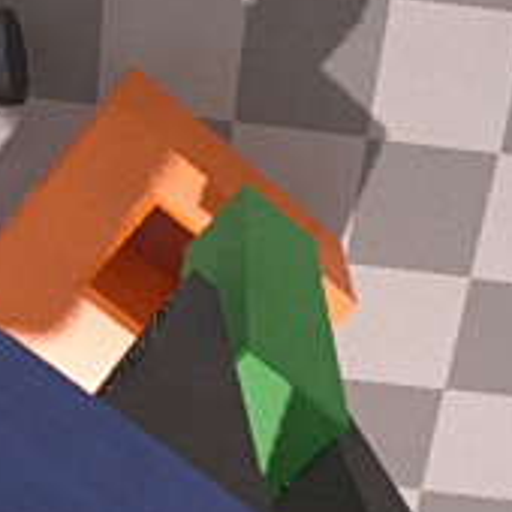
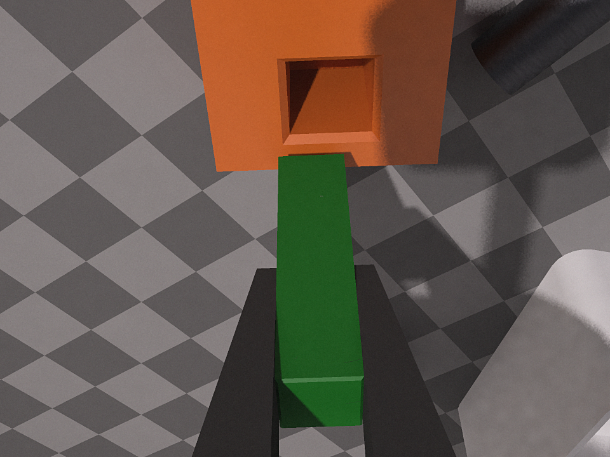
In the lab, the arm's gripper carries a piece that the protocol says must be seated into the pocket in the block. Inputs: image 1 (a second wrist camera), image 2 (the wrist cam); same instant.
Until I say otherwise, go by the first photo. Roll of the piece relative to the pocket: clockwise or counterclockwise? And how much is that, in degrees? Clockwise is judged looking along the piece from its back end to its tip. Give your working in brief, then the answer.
Across its tip, its midline runs from (217, 215) to (282, 269)
Matched to the pocket, that would run from (217, 215) to (282, 269)
So it's rolled about 0°
Final answer: 0°
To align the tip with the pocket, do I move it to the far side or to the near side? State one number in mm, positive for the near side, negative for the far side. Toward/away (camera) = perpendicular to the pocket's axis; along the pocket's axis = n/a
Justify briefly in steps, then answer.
The first photo: tip at (250, 242), pocket at (164, 282)
The second photo: tip at (312, 179), pocket at (330, 102)
Let g be the gap along the axis, d the offset away from the first photo's camera, and s the offset to the right in the first photo
s ≈ 14.4 mm
In the first photo it looks -9.3 mm out along the axis: 0.38 g + 0.92 d - 0.09 s = -9.3
In the second photo it looks 18.3 mm out along the axis: 0.55 g - 0.7 d + 0.45 s = 18.3
Solving: g = 6.8 mm, d = -11.5 mm
Final answer: -11.5
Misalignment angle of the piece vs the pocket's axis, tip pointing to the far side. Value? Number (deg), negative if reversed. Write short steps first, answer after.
Tip at (250, 242)
50 mm back along its center line: (253, 375)
If it were straight, that would be at (253, 375)
The difference has a component of 0.1 px to the near side
At about 7.0 px/mm, that's 0.1 / 7.0 = 0.0 mm
Its back end leans asin(0.0 / 50) = 0° that way
Final answer: 0
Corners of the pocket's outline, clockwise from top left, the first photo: (155, 205), (244, 277), (172, 354), (84, 287)
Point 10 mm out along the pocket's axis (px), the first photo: (160, 304)
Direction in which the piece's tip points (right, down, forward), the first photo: [0.00, -0.44, 0.90]
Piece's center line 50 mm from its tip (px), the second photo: (317, 340)
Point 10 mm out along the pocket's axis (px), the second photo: (332, 126)
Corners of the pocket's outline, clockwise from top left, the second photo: (285, 65), (375, 62), (372, 135), (289, 138)
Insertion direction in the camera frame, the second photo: [-0.01, -0.69, 0.73]
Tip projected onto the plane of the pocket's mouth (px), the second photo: (311, 162)
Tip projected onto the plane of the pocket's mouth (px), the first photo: (250, 229)
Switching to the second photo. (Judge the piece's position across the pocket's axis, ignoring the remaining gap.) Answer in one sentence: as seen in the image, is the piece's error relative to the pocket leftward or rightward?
Its error is leftward.
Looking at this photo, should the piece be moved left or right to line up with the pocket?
It should be moved right.
